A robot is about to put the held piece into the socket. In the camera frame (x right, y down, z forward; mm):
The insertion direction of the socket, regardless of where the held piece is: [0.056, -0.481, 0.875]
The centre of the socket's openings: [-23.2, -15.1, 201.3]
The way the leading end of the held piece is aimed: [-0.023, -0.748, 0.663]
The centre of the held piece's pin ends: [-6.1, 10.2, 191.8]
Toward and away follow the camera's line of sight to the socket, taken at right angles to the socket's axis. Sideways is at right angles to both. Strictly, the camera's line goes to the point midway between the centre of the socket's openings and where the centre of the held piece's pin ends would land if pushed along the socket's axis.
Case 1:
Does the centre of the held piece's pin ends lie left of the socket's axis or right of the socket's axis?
Right
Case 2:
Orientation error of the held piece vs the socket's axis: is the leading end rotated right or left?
Left
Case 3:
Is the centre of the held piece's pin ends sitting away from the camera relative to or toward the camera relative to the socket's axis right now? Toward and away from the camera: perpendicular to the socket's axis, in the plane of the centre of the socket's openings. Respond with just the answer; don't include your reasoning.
Away
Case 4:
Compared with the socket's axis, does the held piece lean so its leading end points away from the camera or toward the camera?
Toward
